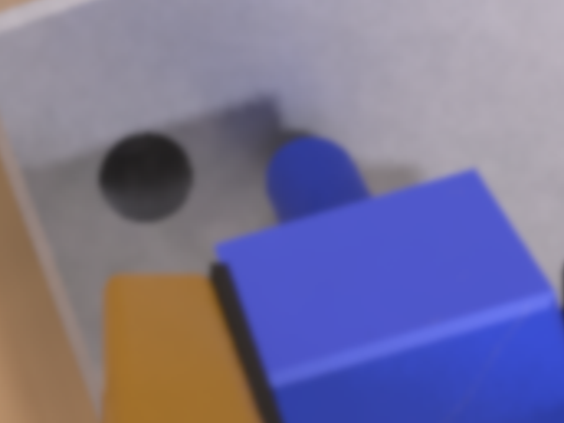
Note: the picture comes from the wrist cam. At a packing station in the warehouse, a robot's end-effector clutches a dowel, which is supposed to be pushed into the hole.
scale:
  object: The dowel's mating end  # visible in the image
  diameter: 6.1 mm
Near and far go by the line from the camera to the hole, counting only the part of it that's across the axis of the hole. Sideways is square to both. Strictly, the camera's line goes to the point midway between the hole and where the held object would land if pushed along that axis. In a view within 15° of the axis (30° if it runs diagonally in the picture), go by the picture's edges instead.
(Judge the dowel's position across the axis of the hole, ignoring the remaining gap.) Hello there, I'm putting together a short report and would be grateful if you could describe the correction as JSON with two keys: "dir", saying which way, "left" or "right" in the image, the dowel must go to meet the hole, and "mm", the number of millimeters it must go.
{"dir": "left", "mm": 9.7}
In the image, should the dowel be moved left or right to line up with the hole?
Left
